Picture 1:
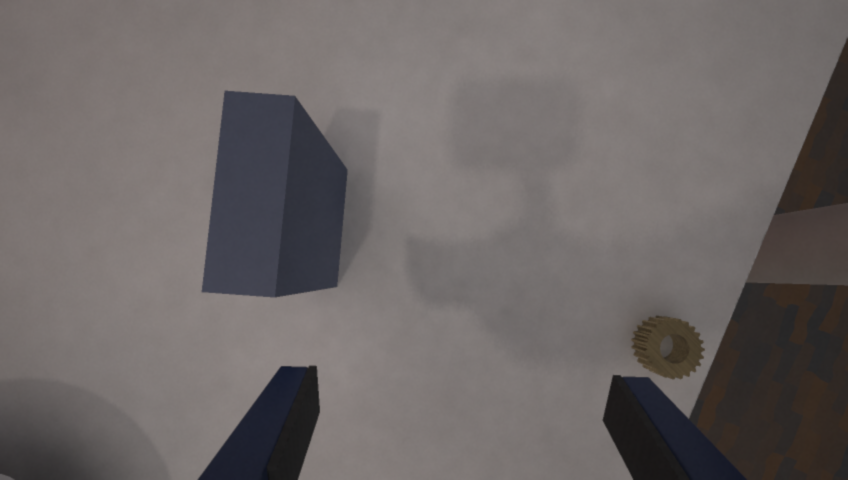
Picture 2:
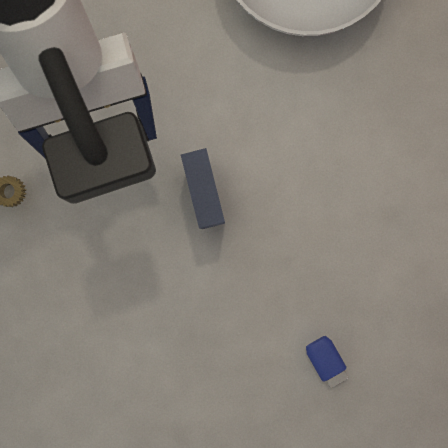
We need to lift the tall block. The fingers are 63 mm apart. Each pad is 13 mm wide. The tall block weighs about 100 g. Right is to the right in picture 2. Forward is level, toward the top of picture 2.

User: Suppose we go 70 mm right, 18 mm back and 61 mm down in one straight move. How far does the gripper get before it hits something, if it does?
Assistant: About 43 mm
